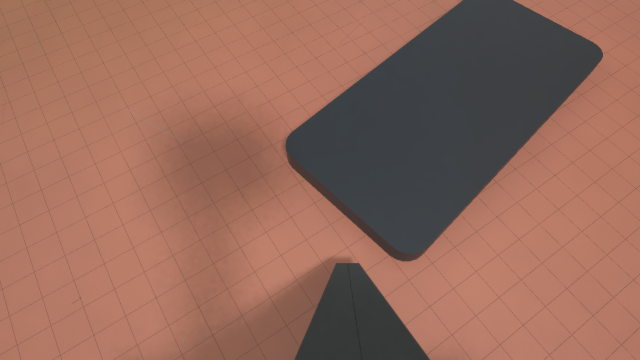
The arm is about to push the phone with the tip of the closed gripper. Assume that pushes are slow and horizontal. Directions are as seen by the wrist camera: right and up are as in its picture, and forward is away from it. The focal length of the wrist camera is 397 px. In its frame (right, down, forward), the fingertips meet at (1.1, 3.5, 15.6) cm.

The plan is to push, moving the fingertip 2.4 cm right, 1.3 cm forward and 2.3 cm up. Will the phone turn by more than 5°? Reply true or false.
false

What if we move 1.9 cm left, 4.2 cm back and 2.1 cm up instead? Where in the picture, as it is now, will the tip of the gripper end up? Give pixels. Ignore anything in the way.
(291, 229)

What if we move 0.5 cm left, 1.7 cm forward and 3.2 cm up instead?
(333, 186)

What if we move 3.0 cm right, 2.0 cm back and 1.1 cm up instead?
(439, 249)

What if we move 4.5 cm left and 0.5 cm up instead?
(231, 256)
